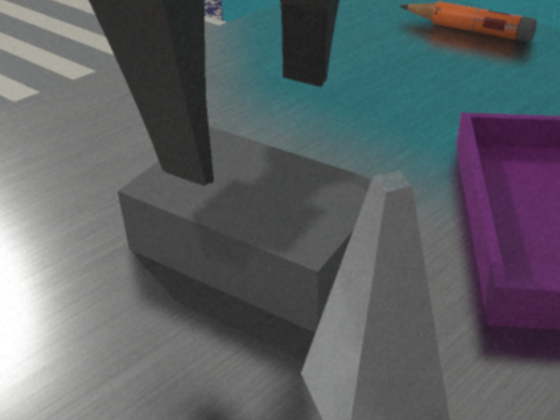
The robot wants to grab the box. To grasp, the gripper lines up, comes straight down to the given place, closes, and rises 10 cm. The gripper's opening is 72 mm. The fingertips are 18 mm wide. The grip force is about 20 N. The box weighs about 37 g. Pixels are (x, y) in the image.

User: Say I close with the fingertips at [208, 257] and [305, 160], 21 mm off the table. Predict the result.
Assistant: It's held firmly, and lifts cleanly.
